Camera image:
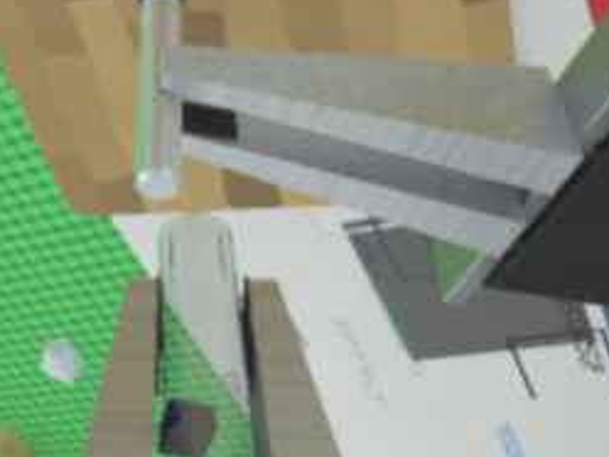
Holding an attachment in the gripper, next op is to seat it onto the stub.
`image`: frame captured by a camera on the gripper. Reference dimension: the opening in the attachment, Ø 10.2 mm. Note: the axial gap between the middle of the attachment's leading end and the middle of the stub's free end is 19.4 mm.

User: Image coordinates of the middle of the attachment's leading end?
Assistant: (195, 241)
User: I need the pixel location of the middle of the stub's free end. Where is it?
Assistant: (158, 188)
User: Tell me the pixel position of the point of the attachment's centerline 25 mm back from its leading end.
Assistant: (201, 326)
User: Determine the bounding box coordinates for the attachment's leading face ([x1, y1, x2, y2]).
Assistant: [157, 210, 232, 270]
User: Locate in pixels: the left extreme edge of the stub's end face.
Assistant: (140, 188)
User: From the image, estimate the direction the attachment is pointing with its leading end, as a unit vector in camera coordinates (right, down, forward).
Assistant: [-0.01, -0.57, 0.82]
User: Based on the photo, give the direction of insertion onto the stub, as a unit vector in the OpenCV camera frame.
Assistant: [0.02, -0.74, 0.67]
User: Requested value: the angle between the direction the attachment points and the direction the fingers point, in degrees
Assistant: 4.8
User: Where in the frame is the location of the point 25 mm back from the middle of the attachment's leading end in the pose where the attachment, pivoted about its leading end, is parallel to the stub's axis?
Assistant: (196, 348)
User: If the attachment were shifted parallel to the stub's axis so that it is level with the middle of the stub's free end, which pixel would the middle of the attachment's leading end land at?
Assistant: (194, 169)
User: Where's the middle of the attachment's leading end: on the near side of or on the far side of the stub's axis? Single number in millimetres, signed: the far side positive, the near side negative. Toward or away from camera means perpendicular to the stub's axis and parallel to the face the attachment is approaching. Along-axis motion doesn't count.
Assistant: -5.8
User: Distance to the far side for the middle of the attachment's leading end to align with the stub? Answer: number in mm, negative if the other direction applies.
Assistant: 5.8
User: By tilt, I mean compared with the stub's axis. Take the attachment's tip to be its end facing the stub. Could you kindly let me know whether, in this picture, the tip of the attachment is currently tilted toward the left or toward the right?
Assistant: The tip is tilted toward the left.
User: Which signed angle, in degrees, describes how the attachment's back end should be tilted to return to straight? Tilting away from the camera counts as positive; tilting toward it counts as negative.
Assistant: +13.7°
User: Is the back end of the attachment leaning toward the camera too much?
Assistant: Yes
